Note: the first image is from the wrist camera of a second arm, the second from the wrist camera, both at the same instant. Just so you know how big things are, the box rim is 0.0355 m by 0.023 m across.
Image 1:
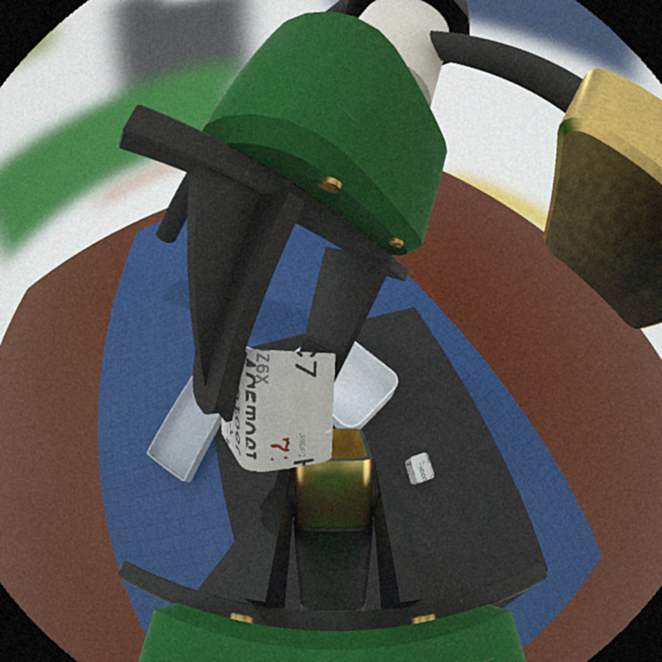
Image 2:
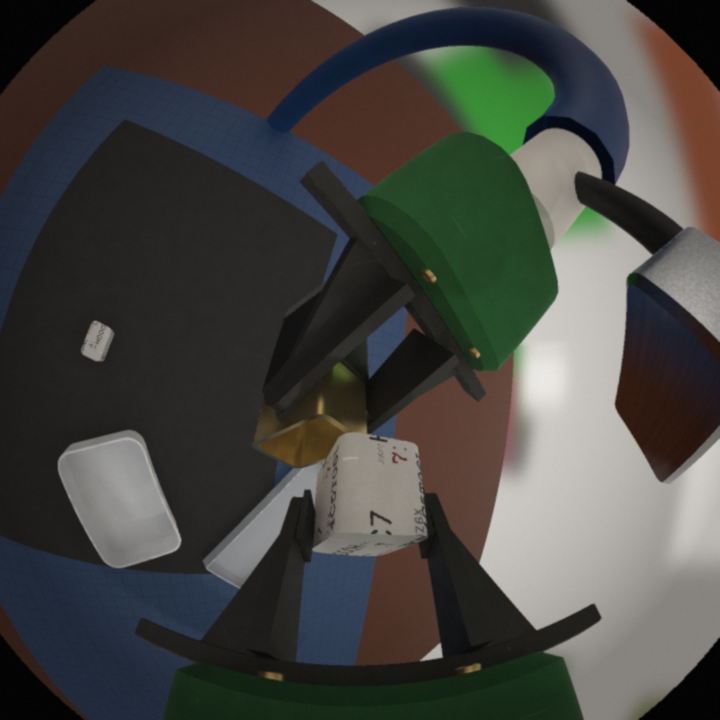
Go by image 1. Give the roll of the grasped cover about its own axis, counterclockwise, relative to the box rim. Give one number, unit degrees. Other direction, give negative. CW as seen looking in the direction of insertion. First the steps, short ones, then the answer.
Across its leading end, its midline runs from (229, 447) to (306, 440)
Matched to the box rim, that would run from (231, 439) to (311, 447)
So it's rolled about 33° counterclockwise
Answer: 33
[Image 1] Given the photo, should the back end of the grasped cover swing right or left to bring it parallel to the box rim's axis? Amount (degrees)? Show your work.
Leading end at (269, 444)
30 mm back along its center line: (271, 352)
If it were straight, that would be at (268, 352)
The difference has a component of 3.0 px right
At about 3.12 px/mm, that's 3.0 / 3.12 = 1.0 mm
Its back end leans asin(1.0 / 30) = 2° that way, so its leading end points left
Answer: 2 degrees left
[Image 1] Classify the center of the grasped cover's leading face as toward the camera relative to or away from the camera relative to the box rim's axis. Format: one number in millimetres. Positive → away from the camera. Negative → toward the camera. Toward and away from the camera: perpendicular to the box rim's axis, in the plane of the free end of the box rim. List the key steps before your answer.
Image 1: leading end at (269, 444), box rim at (333, 441)
Image 2: leading end at (363, 464), box rim at (306, 446)
Let g be the gap along the axis, d the offset away from image 1's camera, and s the offset to the right in image 1
s ≈ -21.4 mm
In image 1 it looks -1.7 mm out along the axis: 0.95 g + 0.31 d + 0.04 s = -1.7
In image 2 it looks 20.5 mm across the axis (right is positive): -0.56 d - 0.83 s = 20.5
Solving: g = 0.7 mm, d = -4.9 mm
Answer: -4.9
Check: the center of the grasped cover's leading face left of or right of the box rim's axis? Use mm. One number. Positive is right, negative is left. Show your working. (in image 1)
Leading end at (269, 444), box rim at (333, 441)
Gap along the axis ≈ 0.8 mm
Pushed straight on, it lands at (270, 446)
Its miss has a component of 64.0 px left
Scale that way ≈ 2.99 px/mm
Offset = 64.0 / 2.99 = 21.4 mm
Answer: -21.4
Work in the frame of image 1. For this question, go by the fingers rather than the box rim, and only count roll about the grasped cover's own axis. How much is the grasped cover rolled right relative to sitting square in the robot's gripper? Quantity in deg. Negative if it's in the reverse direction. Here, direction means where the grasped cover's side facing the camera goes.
-21
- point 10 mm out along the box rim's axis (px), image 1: (333, 414)
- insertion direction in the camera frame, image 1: [0.00, 1.00, -0.09]
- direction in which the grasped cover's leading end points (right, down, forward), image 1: [-0.03, 0.99, -0.09]
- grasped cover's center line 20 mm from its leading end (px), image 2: (363, 517)
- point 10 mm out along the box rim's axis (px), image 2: (304, 473)
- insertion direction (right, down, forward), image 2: [-0.02, -0.70, 0.71]
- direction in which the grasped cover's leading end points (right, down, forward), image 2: [0.00, -0.68, 0.73]
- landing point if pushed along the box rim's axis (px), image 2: (363, 462)
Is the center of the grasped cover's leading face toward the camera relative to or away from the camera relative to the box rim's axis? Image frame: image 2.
away
